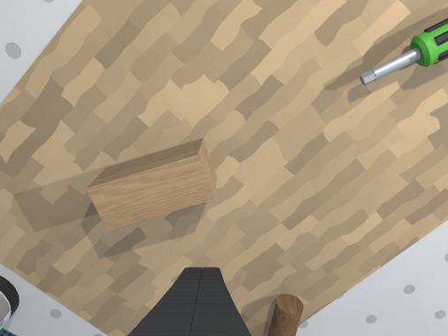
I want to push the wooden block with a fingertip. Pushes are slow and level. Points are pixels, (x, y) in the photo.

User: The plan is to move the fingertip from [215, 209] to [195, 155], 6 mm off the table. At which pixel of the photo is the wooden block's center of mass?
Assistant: [156, 182]

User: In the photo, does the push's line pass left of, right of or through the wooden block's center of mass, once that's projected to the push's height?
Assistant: Right of it

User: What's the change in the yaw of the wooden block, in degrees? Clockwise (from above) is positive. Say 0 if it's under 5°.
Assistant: -41
